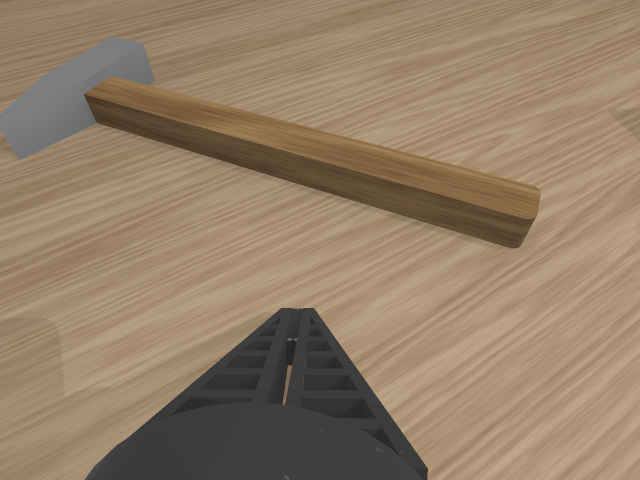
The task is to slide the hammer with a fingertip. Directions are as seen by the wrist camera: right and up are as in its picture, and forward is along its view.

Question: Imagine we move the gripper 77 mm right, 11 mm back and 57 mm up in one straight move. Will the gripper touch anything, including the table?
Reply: No

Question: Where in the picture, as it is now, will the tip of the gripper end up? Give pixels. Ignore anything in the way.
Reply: (516, 162)

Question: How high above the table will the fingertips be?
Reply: 55 mm

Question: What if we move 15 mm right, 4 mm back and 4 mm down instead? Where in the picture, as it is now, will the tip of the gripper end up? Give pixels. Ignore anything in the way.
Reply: (337, 332)

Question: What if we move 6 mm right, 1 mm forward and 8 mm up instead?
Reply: (315, 297)

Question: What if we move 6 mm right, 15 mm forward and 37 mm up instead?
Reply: (313, 224)

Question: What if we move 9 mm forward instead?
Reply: (298, 315)

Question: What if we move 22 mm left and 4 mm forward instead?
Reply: (241, 317)
